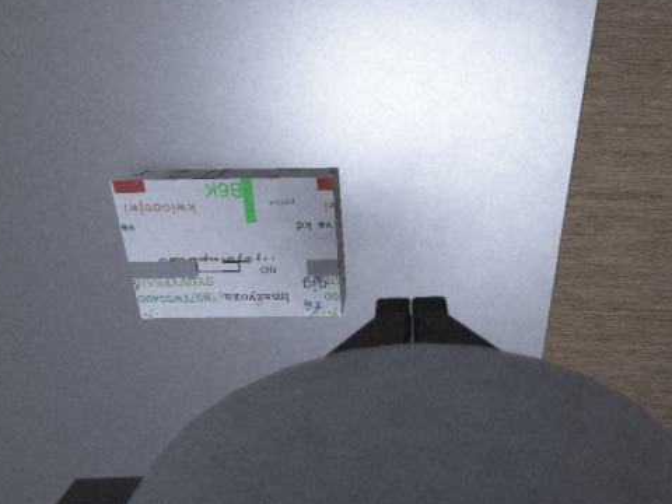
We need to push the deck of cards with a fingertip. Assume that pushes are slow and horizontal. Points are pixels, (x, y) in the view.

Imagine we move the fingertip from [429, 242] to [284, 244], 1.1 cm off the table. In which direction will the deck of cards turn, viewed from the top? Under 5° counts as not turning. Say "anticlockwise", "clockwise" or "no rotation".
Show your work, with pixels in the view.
In the view, it goes mostly left.
The center of mass is at [239, 243].
The push's line passes through the center of mass.
Pushing left, through the center of mass, slides it with almost no turn.
Answer: no rotation
